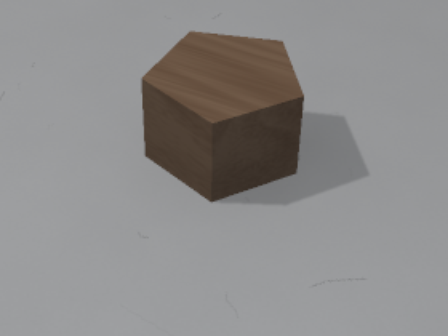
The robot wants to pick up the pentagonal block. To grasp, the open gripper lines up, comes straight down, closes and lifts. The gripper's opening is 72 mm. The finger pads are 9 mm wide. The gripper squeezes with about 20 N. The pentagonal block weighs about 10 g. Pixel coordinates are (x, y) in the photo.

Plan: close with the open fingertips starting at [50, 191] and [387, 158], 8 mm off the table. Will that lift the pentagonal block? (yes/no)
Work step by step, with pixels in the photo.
Way in: clear.
The fingers overlap it by 14 mm from their tips.
They only catch its edge, so the first finger pushes it aside.
Answer: no
